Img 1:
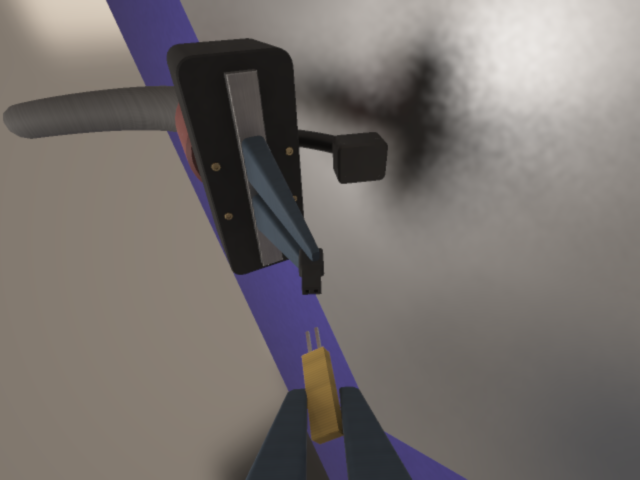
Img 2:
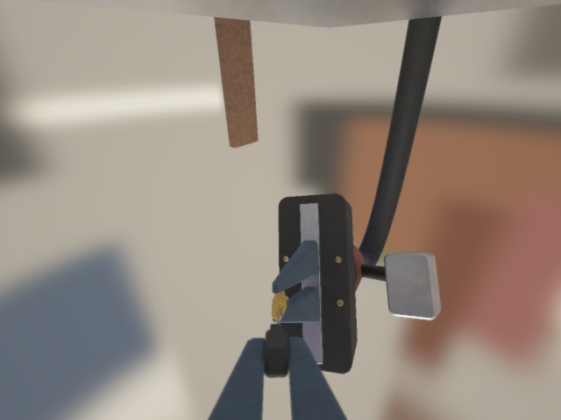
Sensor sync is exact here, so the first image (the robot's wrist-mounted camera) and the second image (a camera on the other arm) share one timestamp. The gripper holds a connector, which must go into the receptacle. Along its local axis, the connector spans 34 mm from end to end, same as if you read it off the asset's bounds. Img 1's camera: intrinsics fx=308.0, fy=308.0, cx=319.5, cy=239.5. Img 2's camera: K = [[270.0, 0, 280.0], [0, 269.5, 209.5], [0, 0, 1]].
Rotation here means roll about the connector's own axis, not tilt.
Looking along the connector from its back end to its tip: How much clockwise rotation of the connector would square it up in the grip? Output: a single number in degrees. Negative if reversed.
26
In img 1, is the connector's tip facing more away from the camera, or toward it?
Away
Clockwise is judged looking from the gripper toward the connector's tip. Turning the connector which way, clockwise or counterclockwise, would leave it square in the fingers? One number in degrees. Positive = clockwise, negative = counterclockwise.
26
